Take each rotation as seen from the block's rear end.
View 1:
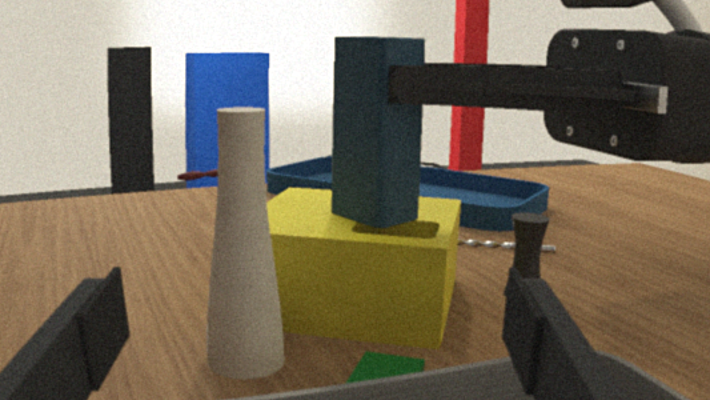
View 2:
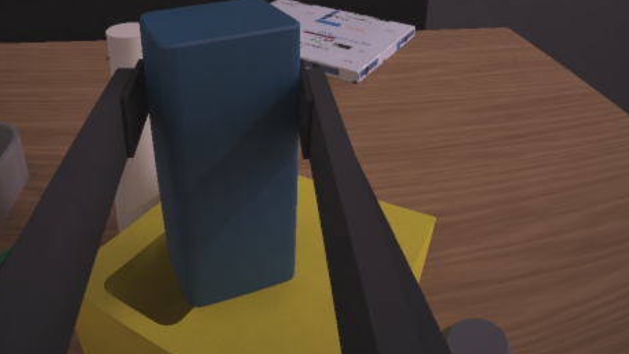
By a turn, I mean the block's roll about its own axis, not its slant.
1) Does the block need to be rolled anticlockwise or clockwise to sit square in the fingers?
Clockwise

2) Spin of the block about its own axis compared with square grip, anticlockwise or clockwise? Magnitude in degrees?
Anticlockwise, 22°
